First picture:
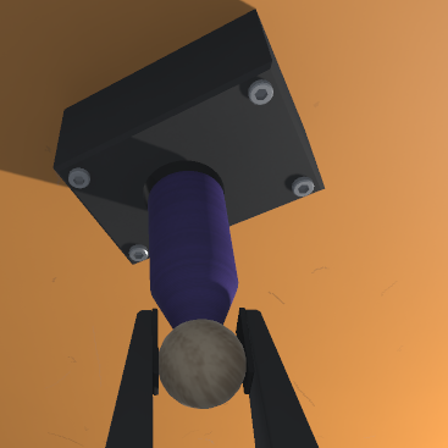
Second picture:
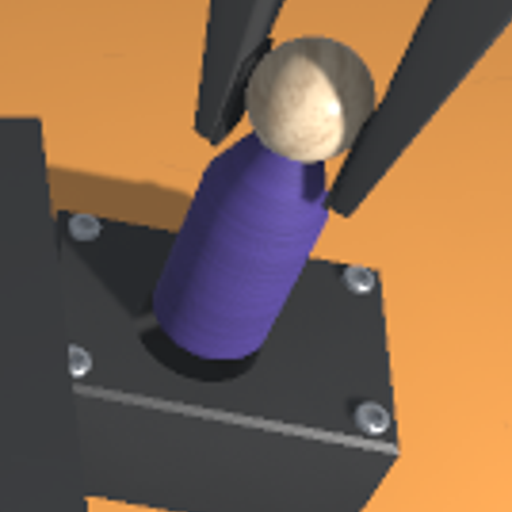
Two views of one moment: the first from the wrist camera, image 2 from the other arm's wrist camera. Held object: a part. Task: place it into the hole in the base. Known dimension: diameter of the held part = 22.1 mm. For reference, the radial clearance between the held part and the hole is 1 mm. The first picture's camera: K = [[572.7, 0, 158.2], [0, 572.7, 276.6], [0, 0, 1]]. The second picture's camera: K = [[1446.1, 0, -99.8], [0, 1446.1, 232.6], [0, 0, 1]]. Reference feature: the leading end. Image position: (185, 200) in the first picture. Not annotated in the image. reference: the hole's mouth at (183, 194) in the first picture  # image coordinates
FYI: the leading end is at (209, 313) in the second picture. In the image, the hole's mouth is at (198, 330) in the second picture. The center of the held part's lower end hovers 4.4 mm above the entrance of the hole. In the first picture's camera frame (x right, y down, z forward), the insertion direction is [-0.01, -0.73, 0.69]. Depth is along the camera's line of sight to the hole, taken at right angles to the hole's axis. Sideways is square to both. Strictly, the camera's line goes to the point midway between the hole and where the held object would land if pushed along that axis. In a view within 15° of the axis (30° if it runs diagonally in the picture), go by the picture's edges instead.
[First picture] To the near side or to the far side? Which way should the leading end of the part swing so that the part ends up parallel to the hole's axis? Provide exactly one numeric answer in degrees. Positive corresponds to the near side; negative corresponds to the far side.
-1.1
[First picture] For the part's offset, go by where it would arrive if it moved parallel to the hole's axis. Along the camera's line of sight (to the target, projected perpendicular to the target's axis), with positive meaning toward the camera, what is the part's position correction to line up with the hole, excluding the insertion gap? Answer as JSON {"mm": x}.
{"mm": -1}
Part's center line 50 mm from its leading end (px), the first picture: (199, 341)
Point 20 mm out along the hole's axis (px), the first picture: (186, 240)
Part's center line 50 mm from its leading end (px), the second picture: (297, 126)
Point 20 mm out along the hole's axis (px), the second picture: (228, 261)
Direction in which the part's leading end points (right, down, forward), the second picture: [-0.12, 0.65, 0.75]
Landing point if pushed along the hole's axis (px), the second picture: (203, 327)
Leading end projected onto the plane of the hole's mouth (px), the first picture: (185, 191)
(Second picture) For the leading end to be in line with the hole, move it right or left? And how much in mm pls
Left, 1 mm
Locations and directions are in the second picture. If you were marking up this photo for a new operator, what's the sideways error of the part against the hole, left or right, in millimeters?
Right, 1 mm
